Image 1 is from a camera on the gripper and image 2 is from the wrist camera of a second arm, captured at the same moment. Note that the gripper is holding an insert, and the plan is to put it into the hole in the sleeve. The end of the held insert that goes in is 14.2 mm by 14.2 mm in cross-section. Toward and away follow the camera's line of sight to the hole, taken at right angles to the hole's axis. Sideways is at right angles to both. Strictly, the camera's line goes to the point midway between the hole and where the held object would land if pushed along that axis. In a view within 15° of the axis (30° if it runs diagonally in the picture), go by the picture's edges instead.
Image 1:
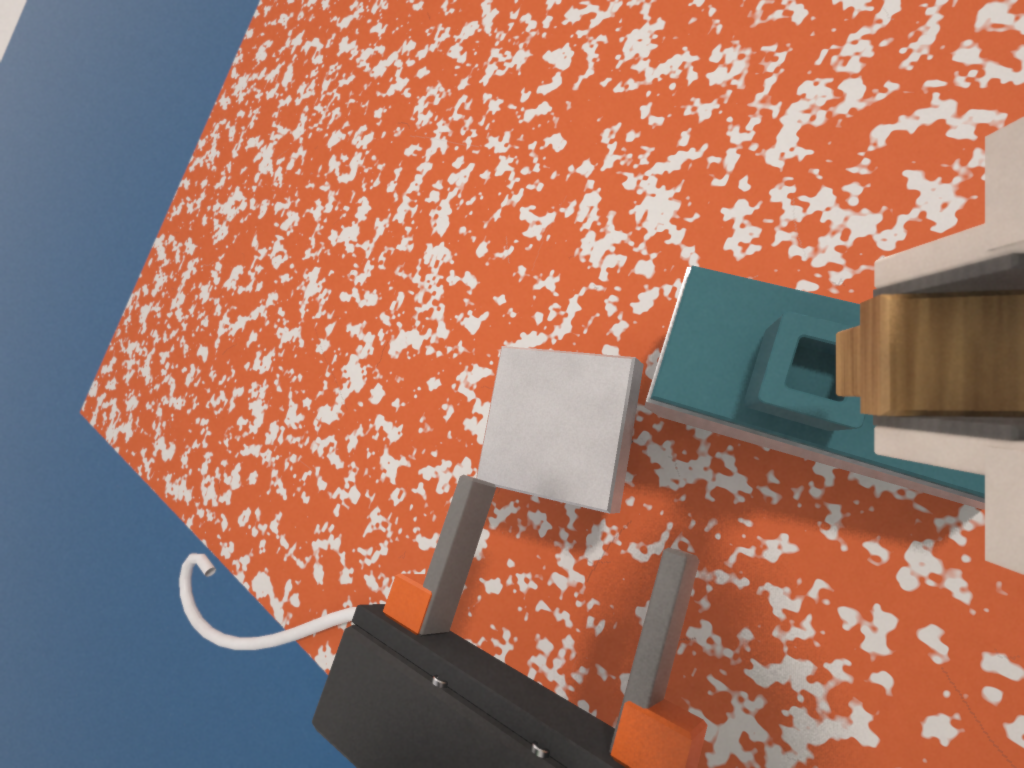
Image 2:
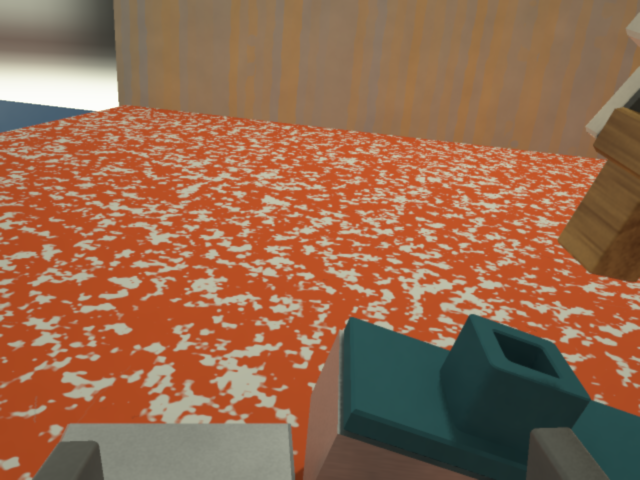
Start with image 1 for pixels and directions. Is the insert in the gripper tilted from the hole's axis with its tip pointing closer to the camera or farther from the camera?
farther
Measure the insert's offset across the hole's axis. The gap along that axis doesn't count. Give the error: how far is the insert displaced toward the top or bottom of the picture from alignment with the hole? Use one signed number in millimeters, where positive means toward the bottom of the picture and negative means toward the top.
+3.1 mm
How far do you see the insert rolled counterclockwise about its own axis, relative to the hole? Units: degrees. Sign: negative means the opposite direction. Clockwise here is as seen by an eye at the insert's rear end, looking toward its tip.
17
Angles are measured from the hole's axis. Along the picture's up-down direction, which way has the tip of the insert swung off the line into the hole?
Upward
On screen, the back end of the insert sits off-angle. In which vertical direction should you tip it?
Up
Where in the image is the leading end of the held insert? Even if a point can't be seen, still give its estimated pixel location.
(871, 363)
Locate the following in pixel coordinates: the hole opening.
(822, 368)
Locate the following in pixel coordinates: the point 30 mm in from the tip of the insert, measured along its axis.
(943, 355)
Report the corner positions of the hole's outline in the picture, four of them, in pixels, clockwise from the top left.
(800, 335), (859, 350), (843, 402), (785, 386)
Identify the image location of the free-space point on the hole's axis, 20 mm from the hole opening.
(851, 356)
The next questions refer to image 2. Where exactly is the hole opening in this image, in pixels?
(526, 352)
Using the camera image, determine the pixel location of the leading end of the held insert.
(594, 262)
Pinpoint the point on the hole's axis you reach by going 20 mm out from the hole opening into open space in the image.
(564, 288)
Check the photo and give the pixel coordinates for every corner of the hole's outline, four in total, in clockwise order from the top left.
(493, 329), (542, 346), (562, 378), (508, 359)
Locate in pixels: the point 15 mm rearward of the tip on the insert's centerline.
(631, 208)
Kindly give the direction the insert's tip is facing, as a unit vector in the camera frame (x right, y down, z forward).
[-0.33, 0.83, 0.45]
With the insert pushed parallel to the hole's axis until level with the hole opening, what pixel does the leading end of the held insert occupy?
(534, 360)
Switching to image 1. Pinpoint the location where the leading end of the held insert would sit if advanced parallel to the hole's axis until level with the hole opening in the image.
(824, 380)
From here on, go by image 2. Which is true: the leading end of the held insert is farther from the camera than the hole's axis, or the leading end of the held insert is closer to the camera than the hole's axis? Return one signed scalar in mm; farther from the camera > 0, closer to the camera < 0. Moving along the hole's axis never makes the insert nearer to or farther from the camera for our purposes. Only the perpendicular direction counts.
-1.8
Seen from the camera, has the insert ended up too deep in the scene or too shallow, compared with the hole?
Too shallow
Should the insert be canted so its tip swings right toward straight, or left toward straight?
Right
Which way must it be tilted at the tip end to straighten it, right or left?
right
